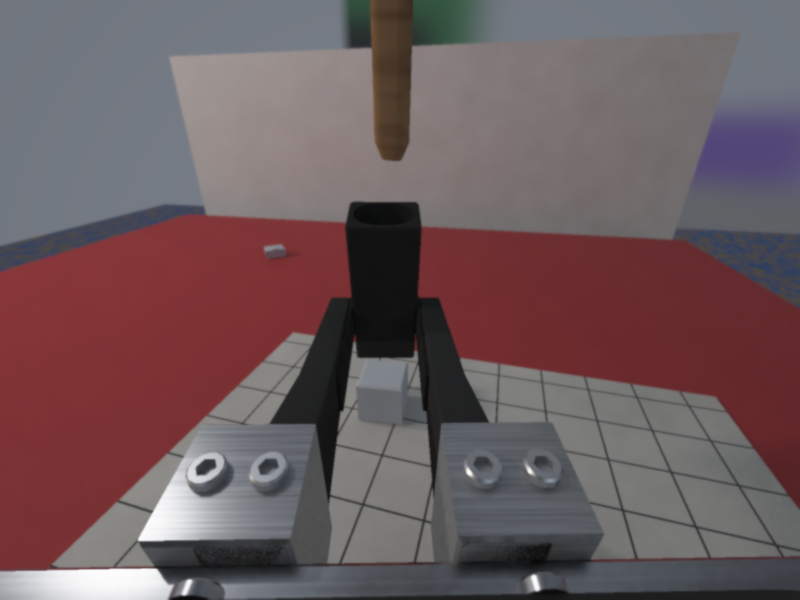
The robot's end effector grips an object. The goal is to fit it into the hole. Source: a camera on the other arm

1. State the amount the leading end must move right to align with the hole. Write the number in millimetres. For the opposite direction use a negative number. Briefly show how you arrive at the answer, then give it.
Leading end at [391, 158], hole at [383, 213]
Gap along the axis ≈ 10.3 mm
Pushed straight in, it lands at [391, 197]
Its miss has a component of 8.0 px right
Scale that way ≈ 3.88 px/mm
Offset = 8.0 / 3.88 = 2.1 mm
Answer: -2.1
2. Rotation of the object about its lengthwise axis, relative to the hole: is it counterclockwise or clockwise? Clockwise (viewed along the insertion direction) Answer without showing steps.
clockwise
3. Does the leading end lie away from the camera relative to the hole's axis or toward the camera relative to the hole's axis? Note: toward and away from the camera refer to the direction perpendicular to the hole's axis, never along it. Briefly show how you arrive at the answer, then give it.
Leading end at [391, 158], hole at [383, 213]
Gap along the axis ≈ 10.3 mm
Pushed straight in, it lands at [391, 197]
Its miss has a component of 15.8 px away from the camera
Scale that way ≈ 1.67 px/mm
Offset = 15.8 / 1.67 = 9.5 mm
Answer: away
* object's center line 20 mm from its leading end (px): [391, 63]
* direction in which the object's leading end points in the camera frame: [-0.01, 0.78, 0.63]
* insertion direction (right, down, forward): [-0.01, 0.78, 0.63]
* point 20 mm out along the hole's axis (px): [382, 126]
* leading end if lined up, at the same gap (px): [383, 172]
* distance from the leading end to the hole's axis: 9.7 mm
